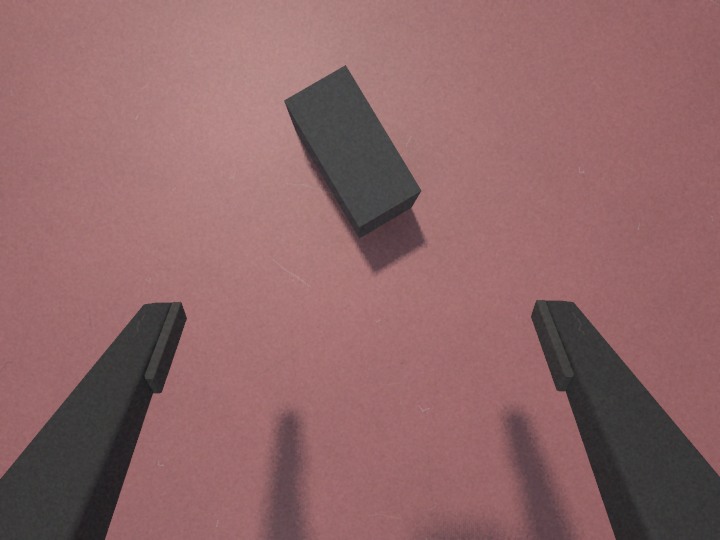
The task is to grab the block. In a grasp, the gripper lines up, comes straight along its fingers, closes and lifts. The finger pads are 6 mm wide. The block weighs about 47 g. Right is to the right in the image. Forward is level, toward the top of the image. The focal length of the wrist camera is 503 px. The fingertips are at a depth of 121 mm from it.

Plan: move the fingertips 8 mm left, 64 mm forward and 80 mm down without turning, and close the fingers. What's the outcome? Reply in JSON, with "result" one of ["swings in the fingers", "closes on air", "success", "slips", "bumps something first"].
{"result": "success"}

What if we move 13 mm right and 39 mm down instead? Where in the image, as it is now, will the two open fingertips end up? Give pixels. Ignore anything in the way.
(267, 306) and (530, 305)

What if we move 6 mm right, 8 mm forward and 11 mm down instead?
(221, 277) and (539, 276)

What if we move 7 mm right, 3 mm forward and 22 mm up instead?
(183, 294) and (608, 292)
